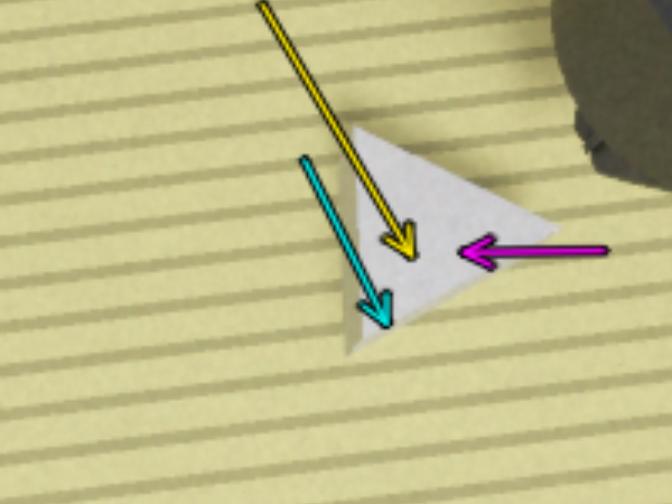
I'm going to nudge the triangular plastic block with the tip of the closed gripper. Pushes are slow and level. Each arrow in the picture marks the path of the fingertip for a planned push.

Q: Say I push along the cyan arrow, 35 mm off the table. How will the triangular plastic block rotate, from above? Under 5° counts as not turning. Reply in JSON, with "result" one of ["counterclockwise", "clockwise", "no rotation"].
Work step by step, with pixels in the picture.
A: The push goes from [304, 159] to [386, 323].
In the picture, it goes mostly down.
The center of mass is at [413, 245]. Projected to the push's height, it's at [423, 232].
The push's line passes left of the center of mass.
Pushing down, left of the center of mass, turns it counterclockwise.
Answer: {"result": "counterclockwise"}
